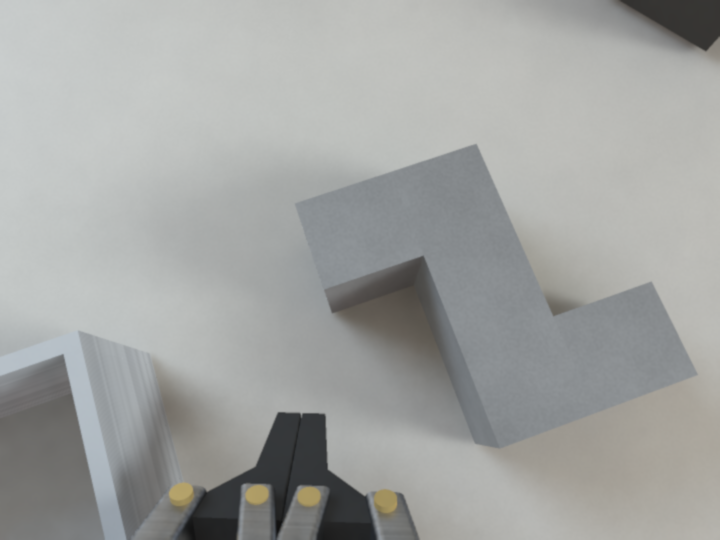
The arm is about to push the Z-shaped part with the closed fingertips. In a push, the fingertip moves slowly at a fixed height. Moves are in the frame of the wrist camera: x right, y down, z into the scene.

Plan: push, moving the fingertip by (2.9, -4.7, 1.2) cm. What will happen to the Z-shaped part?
It slides, and turns clockwise by about 10° (seen from above).

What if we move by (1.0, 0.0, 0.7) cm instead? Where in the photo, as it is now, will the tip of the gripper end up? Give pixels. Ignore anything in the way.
(343, 420)

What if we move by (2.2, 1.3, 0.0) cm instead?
(389, 480)

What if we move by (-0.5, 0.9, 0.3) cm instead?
(283, 459)

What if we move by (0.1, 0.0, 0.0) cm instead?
(305, 427)
